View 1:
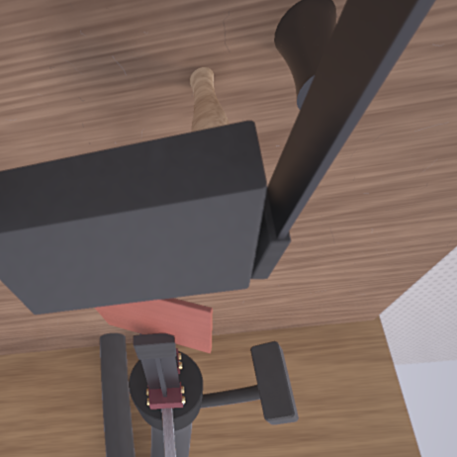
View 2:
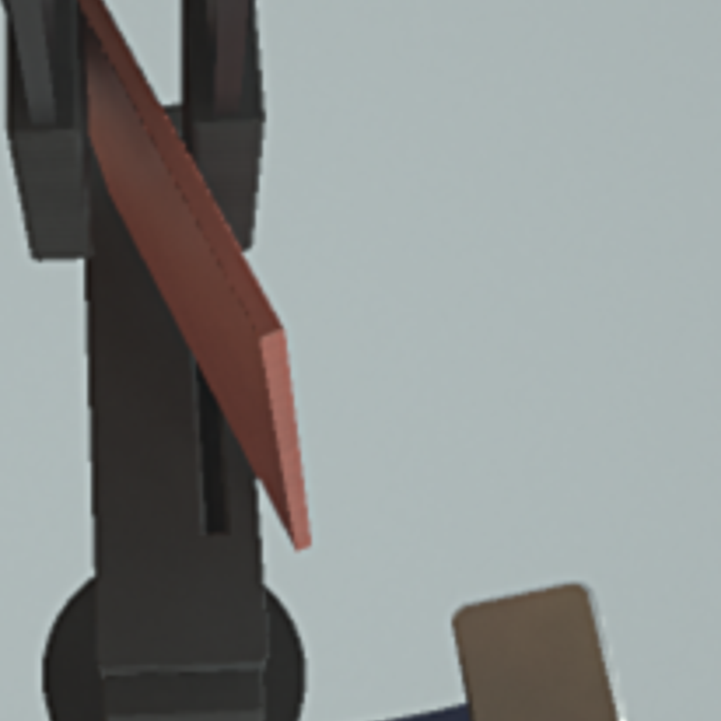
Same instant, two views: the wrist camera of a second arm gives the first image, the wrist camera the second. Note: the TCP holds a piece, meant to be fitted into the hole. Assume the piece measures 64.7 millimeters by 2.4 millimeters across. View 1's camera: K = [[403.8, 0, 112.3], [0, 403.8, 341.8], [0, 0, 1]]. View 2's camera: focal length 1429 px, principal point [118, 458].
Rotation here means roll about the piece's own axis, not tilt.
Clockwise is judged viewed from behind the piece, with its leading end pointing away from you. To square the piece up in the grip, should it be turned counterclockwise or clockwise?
clockwise
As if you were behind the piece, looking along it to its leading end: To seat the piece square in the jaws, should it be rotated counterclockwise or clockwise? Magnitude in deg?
clockwise, 22°
